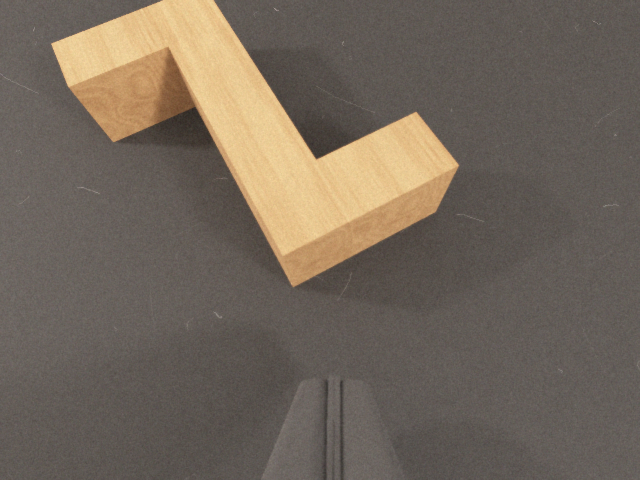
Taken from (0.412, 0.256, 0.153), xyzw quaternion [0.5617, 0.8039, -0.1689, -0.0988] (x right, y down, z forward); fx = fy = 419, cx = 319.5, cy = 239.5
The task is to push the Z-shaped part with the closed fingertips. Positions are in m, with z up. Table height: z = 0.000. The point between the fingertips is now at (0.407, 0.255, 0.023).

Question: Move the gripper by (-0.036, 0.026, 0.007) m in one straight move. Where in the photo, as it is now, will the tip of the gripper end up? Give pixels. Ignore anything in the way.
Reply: (457, 303)

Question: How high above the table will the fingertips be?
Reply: 0.030 m

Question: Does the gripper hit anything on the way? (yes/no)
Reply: no

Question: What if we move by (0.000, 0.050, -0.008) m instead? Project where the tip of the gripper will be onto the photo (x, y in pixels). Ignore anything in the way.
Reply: (499, 460)

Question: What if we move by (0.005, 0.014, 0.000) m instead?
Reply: (374, 430)

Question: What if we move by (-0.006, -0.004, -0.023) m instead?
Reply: (330, 375)
